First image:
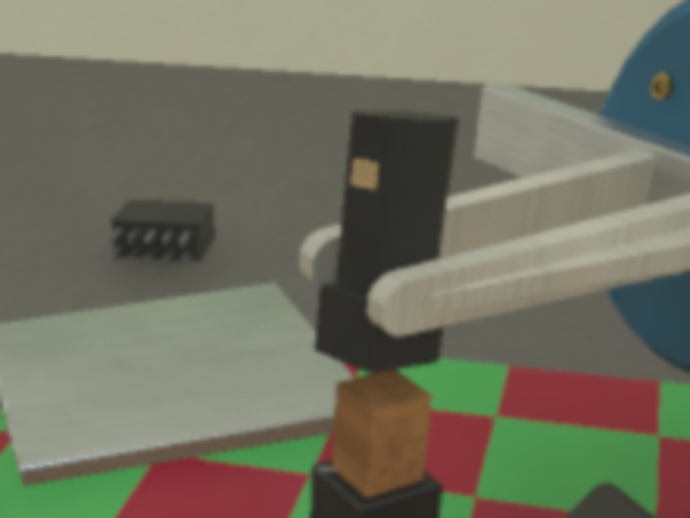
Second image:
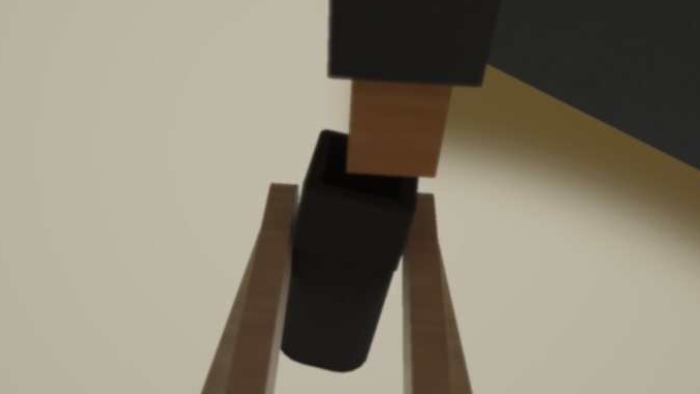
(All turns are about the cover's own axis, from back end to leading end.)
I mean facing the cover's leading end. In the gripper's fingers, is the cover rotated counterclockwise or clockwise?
Clockwise

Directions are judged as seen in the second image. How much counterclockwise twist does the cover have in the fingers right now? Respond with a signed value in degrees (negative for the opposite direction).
-5.6

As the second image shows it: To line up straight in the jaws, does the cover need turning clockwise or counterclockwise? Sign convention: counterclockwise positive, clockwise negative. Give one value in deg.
5.6

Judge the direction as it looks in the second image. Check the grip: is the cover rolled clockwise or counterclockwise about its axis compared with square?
Clockwise
